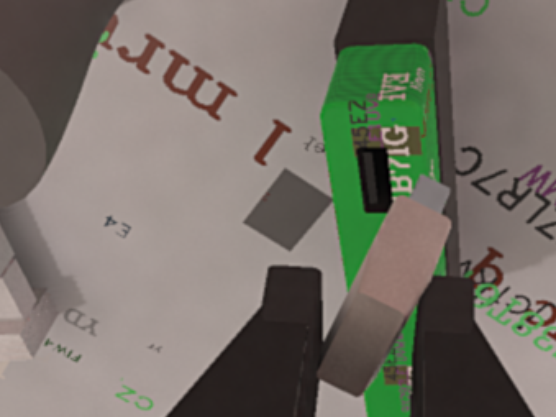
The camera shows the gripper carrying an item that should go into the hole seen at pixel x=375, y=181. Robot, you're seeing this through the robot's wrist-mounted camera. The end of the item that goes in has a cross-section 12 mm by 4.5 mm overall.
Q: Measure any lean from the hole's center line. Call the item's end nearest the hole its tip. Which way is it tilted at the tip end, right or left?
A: right

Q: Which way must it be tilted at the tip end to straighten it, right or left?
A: left

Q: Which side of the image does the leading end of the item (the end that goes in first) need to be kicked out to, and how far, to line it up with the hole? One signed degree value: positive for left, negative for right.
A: 9°

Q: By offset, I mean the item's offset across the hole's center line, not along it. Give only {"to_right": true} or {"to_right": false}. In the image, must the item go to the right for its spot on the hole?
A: {"to_right": false}

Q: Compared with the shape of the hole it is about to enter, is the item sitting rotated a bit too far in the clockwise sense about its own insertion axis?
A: Yes

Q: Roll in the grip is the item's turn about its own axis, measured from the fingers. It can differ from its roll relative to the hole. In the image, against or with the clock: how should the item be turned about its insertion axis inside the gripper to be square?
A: against the clock

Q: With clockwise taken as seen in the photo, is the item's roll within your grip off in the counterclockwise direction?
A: No

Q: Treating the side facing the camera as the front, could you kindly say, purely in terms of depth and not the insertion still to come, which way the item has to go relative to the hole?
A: Toward the back

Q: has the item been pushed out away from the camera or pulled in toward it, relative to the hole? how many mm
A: pulled in toward the camera, 11 mm

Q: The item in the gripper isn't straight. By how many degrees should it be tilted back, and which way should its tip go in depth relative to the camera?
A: 5°, tip toward the camera

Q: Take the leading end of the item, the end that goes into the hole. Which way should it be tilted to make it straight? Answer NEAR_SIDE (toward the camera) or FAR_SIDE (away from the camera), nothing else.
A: NEAR_SIDE
